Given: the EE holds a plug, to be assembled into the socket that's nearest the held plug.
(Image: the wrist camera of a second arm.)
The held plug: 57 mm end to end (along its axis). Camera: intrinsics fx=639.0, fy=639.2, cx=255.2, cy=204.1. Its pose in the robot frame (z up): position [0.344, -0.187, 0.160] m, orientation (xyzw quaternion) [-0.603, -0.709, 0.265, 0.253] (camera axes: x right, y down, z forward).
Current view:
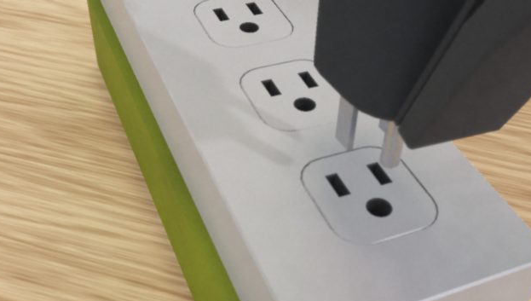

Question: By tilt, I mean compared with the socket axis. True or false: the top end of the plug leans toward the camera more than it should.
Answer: False
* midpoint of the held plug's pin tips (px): x=376, y=150
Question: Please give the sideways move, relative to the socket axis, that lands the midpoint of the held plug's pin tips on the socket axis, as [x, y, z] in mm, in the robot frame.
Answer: [-0.2, 0.5, 0.0]
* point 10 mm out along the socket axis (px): x=374, y=164
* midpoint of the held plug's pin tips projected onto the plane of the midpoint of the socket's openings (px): x=366, y=192
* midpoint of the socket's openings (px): x=367, y=192
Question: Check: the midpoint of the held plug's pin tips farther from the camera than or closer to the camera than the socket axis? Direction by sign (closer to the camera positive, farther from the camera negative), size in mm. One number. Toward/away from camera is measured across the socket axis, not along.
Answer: 0.3
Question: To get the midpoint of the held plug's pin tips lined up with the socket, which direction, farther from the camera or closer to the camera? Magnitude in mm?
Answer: 0.3 mm farther
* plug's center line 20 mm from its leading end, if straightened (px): x=392, y=83
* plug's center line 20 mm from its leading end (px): x=389, y=78
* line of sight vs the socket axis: 46°
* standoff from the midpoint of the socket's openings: 14.9 mm
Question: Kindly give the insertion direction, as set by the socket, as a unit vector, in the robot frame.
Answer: [0.00, 0.00, -1.00]
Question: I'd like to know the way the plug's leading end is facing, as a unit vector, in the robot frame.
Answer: [0.11, 0.03, -0.99]
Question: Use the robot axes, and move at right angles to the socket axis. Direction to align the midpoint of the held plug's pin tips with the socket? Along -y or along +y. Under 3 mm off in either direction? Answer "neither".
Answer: neither
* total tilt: 7°
